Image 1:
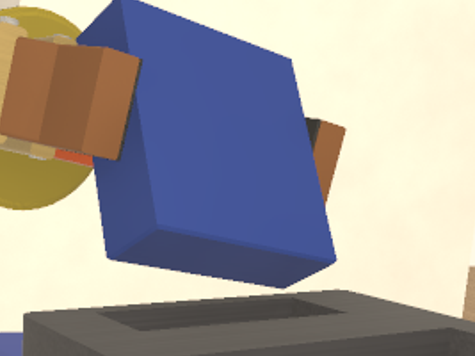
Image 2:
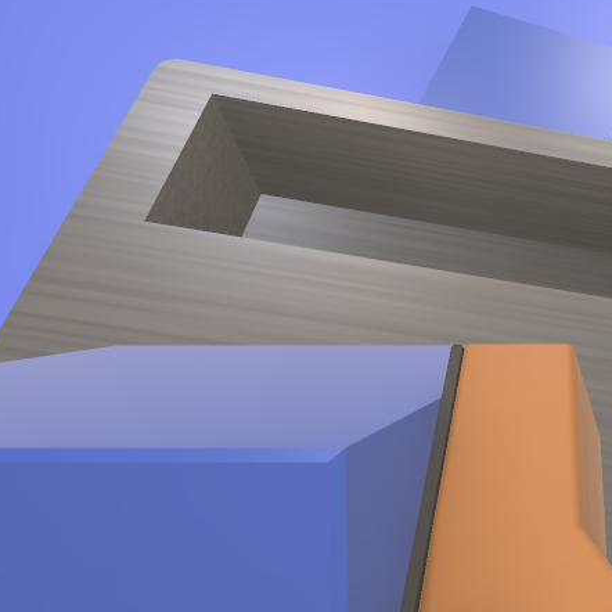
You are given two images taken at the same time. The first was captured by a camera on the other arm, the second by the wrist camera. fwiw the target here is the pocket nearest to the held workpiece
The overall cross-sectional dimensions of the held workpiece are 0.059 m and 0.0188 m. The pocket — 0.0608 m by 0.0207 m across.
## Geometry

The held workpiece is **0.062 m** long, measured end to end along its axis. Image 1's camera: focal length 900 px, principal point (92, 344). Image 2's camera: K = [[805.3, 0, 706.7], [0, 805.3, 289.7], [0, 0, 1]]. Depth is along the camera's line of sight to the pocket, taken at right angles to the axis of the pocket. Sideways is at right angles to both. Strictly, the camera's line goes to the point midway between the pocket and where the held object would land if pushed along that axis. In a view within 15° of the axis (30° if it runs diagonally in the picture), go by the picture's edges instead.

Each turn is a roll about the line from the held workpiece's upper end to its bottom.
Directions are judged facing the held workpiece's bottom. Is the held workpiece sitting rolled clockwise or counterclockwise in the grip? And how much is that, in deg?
0 degrees

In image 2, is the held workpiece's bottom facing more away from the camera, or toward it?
away

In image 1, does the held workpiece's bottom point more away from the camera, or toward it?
toward
